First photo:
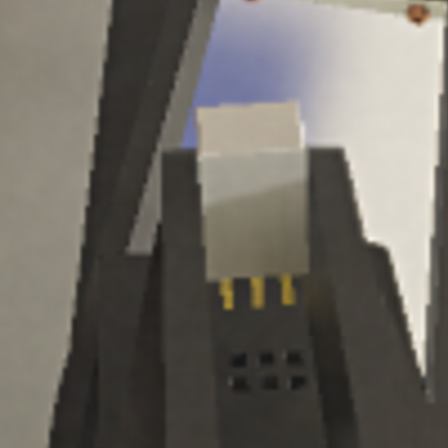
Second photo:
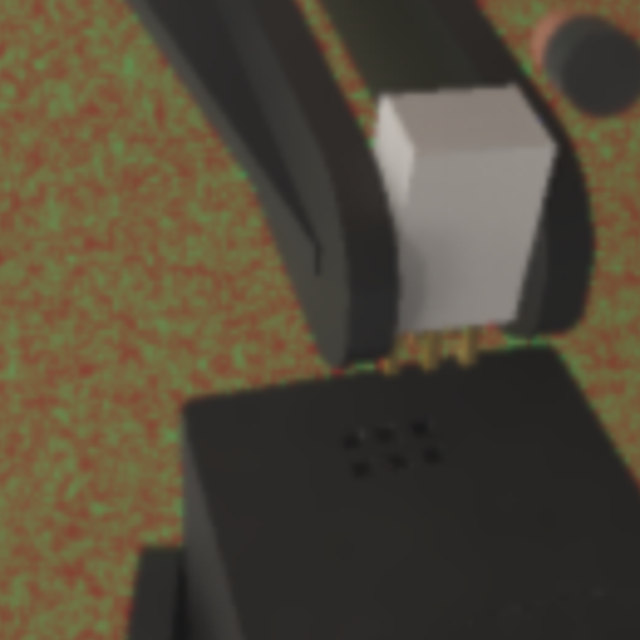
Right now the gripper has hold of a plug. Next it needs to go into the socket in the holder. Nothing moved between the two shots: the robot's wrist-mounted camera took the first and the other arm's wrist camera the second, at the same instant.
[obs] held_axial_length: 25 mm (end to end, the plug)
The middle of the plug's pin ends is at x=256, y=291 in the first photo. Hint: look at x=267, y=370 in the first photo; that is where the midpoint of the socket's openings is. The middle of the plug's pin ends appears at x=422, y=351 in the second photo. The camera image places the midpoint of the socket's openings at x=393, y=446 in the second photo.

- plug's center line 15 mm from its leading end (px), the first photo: x=252, y=196
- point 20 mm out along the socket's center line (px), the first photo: x=269, y=255
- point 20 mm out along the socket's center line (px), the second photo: x=411, y=286
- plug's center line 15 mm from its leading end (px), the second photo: x=448, y=220
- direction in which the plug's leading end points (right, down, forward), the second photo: [-0.08, 0.79, 0.61]
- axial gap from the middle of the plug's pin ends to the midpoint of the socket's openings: 12.9 mm
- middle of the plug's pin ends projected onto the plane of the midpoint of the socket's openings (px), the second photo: x=410, y=452
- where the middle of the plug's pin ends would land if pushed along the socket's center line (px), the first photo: x=255, y=364
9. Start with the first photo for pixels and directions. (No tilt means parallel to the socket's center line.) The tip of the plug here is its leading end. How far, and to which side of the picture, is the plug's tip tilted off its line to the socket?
2° to the right
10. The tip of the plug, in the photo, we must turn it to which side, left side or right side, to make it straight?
left
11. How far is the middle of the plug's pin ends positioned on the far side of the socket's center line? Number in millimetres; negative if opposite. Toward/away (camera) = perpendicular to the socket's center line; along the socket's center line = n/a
+0.8
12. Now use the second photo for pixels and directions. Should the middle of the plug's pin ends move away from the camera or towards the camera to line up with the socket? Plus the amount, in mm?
0.4 mm away
